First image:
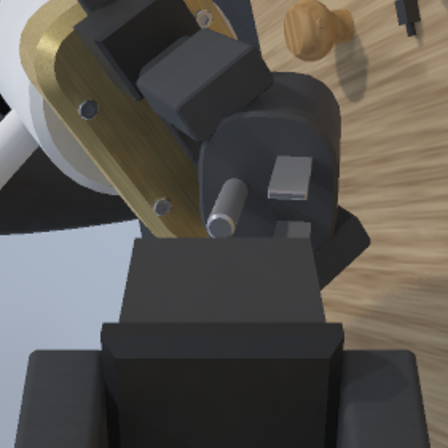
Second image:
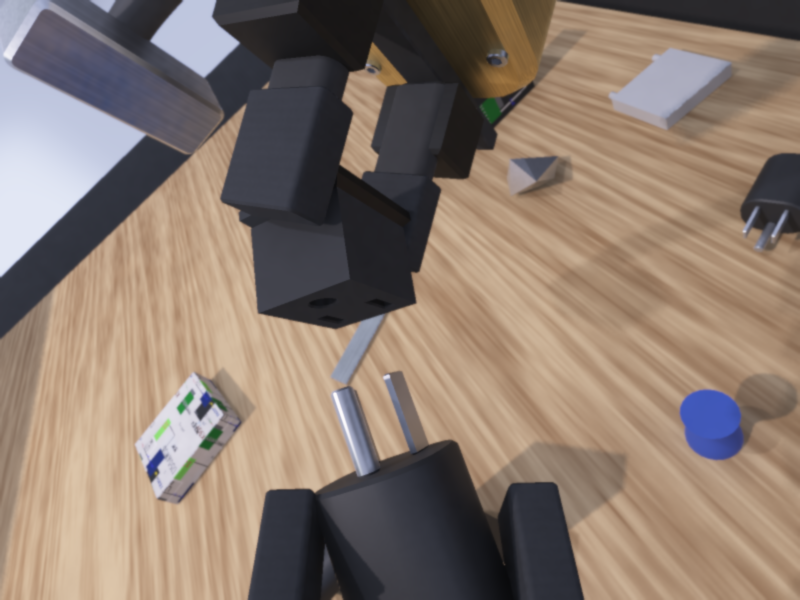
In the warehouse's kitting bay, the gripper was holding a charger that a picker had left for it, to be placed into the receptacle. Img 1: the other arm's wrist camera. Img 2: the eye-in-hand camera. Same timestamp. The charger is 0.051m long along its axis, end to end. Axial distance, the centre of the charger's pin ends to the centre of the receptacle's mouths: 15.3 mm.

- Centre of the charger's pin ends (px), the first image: x=255, y=230
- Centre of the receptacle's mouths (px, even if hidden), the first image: x=222, y=303
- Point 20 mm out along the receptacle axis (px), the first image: x=222, y=229
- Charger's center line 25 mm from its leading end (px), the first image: x=271, y=176
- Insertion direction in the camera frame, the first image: [0.00, 0.38, -0.93]
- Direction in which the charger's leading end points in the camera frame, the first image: [-0.16, 0.25, -0.95]
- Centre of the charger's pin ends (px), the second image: x=356, y=385
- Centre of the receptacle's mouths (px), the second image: x=341, y=308
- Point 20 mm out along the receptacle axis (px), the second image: x=354, y=405
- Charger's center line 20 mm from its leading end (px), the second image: x=388, y=479
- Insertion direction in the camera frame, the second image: [-0.16, -0.95, 0.27]
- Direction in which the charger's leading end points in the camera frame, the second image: [-0.35, -0.92, 0.18]
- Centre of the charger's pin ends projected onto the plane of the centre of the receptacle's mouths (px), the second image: x=346, y=315
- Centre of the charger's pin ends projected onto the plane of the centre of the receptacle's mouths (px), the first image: x=259, y=287

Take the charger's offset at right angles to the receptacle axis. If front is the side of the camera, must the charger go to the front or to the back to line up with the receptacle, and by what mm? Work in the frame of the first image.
To the back, 2.5 mm.

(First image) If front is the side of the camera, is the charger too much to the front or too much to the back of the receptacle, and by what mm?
Too much to the front, 2.5 mm.

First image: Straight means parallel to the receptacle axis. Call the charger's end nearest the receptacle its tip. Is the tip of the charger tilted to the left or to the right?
The tip is tilted to the left.

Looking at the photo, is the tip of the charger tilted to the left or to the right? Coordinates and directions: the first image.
To the left.

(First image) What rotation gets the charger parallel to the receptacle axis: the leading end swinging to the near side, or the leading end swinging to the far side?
Far side

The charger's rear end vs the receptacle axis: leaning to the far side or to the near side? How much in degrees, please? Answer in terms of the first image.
8° to the far side

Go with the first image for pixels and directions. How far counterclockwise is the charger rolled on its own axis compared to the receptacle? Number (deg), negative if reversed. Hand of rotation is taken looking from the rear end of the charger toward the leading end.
-1
